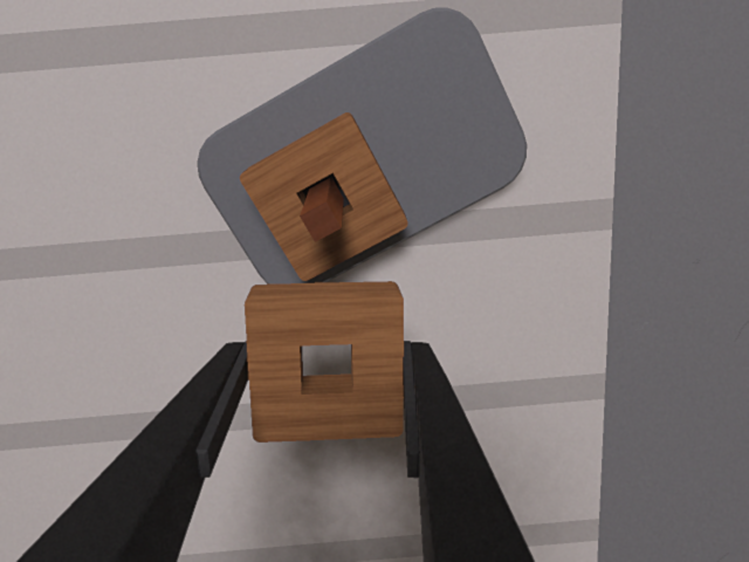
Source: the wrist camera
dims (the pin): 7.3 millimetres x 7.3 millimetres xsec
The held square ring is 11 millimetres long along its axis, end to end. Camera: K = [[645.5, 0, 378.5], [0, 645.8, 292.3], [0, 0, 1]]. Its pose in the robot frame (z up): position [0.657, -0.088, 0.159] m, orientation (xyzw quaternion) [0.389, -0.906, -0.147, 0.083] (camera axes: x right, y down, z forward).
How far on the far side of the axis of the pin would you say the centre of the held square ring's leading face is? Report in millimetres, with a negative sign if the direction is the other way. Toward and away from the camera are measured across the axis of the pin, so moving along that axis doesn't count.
29.5

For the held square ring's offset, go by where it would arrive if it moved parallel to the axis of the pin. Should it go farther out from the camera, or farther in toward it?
Farther in toward the camera, 29.5 mm.

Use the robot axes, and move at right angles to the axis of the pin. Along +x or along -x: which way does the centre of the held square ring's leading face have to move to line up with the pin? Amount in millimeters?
+x, 22.6 mm

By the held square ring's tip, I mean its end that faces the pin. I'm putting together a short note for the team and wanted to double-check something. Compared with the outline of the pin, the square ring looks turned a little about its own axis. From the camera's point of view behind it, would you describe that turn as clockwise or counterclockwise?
Clockwise

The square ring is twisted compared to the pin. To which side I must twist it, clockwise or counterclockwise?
Counterclockwise

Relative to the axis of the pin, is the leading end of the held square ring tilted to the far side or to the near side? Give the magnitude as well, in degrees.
Far side, 4°

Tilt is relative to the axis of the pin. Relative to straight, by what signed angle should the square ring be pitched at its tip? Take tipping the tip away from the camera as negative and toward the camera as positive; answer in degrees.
+4°

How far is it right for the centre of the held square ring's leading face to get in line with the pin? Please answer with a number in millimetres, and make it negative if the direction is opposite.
-5.8

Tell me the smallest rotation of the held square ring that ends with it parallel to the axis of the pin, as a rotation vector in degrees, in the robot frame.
[-5, -1, 0]

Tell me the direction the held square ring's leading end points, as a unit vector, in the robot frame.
[-0.02, 0.08, -1.00]

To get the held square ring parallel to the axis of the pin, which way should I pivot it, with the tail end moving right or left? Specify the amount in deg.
Left, 2°
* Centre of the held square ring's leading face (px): (326, 352)
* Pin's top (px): (320, 222)
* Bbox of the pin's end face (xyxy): [299, 201, 341, 242]
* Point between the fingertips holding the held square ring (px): (328, 350)
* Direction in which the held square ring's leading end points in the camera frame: [-0.08, -0.26, 0.96]
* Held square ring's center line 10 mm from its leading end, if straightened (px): (325, 370)
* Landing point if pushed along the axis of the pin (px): (328, 338)
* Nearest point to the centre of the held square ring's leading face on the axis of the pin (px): (318, 230)
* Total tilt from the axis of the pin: 5°
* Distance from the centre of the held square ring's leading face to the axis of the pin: 30.1 mm
